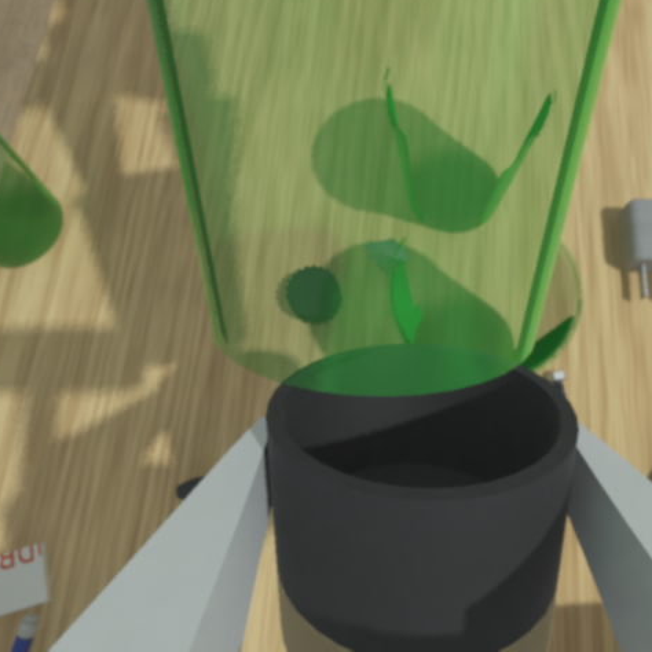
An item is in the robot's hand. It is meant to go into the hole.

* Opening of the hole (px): (419, 402)
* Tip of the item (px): (374, 319)
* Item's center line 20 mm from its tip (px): (377, 199)
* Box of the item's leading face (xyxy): [213, 273, 534, 395]
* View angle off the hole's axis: 61 degrees
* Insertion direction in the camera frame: [0.00, 0.94, 0.34]
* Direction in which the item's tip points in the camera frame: [-0.02, 0.94, 0.35]
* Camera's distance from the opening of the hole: 11.8 cm
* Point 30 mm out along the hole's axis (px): (423, 258)
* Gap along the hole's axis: 23 mm
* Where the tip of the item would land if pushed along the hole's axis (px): (374, 439)
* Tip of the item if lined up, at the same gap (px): (422, 294)
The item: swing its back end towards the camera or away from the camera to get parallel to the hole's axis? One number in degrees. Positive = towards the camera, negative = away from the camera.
-1
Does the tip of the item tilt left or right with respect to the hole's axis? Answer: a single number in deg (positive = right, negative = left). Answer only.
-1
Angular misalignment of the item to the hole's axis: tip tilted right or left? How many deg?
1 degree left
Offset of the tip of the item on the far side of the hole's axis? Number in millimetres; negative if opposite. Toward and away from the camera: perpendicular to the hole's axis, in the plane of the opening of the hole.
-14
